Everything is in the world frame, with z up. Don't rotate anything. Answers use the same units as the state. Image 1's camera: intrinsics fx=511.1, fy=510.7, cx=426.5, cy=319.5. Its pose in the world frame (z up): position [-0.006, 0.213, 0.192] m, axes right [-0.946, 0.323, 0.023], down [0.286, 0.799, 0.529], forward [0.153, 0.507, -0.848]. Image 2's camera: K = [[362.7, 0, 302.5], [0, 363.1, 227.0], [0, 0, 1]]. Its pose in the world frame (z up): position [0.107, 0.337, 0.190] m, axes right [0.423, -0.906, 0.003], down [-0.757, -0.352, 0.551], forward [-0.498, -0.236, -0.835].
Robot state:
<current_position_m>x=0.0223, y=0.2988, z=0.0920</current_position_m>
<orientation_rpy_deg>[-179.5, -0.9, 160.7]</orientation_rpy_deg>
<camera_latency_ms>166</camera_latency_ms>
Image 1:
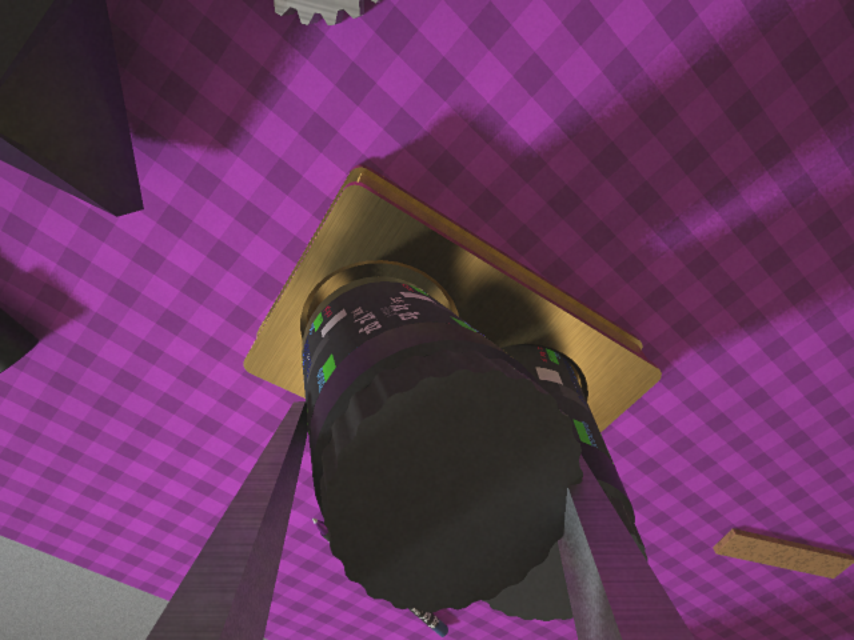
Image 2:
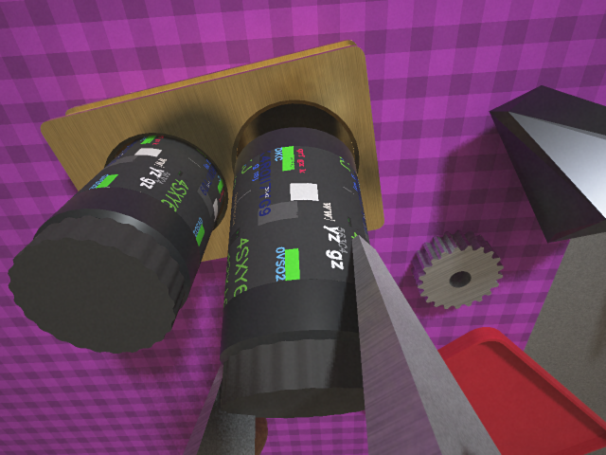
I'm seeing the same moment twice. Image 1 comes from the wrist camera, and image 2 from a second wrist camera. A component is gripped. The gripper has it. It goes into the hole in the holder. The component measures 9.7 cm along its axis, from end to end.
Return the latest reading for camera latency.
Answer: 166 ms
